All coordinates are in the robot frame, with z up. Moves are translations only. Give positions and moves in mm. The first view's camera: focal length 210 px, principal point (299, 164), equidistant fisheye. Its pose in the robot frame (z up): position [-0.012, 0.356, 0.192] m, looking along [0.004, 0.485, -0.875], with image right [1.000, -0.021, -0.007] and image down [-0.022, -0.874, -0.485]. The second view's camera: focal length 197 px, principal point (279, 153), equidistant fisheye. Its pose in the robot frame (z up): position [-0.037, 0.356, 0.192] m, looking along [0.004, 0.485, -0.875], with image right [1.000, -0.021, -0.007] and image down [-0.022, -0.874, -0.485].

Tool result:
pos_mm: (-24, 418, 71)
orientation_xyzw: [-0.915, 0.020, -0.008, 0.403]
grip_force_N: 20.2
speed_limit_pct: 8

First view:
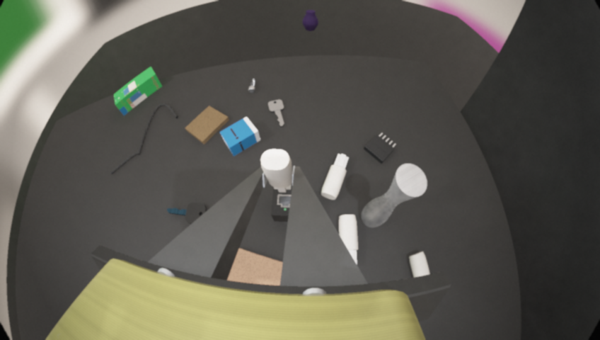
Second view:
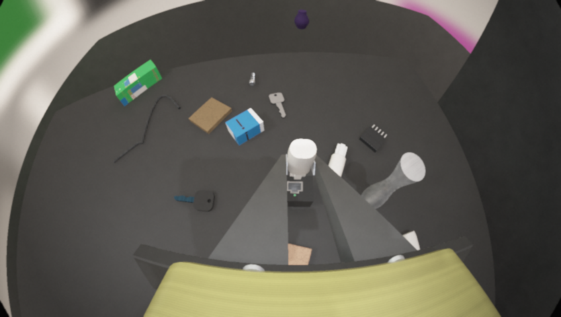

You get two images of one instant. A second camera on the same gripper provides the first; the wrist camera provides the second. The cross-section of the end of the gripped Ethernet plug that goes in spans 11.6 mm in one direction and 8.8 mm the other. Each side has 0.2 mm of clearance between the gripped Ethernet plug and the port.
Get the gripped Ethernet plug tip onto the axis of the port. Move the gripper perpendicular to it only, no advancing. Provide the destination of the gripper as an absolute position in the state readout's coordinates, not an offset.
(-24, 418, 71)
